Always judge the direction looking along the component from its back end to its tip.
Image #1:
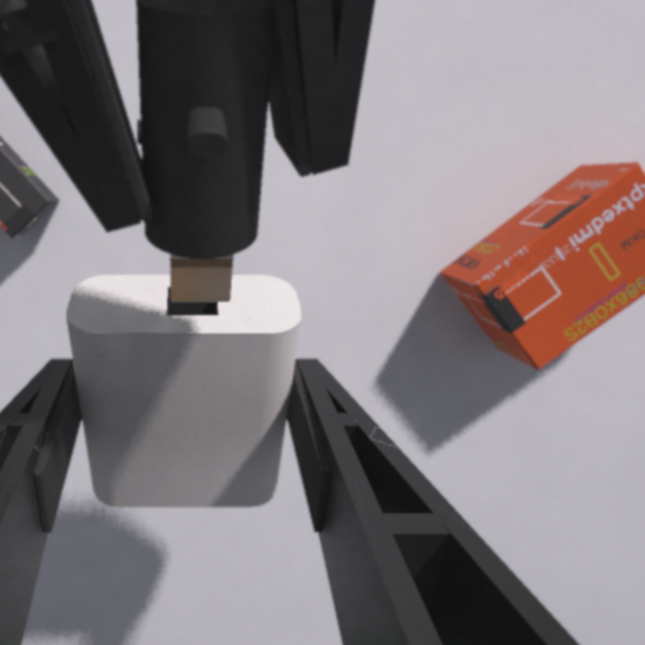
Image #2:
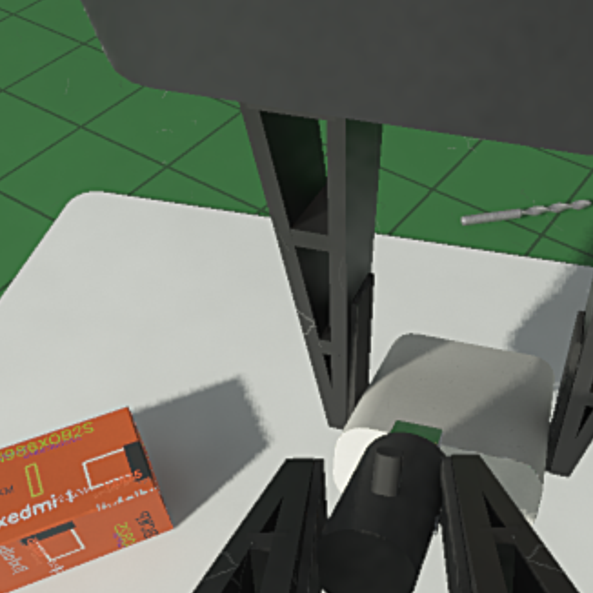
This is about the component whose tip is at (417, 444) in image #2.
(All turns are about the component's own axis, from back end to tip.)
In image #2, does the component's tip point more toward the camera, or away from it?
away
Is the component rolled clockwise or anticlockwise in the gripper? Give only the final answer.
clockwise
